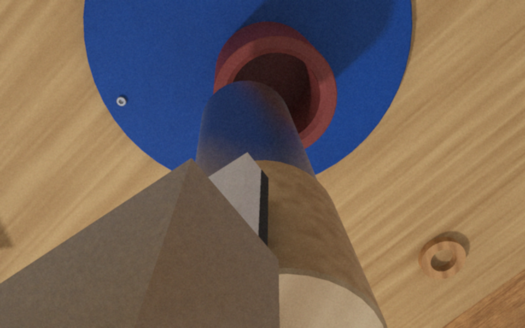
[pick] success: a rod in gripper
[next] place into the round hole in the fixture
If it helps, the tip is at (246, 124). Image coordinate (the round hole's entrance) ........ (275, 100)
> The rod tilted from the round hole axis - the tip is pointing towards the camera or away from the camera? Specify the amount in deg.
0°
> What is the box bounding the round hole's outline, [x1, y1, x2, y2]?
[229, 53, 321, 143]
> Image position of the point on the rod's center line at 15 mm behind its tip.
(248, 141)
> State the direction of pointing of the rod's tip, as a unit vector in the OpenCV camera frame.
[-0.07, -0.40, 0.91]
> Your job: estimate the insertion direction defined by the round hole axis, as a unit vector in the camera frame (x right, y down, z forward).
[-0.07, -0.40, 0.91]
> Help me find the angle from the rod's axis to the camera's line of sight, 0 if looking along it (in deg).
19
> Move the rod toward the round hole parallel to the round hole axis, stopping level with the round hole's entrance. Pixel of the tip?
(243, 104)
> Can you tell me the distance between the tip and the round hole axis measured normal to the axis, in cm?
1.2
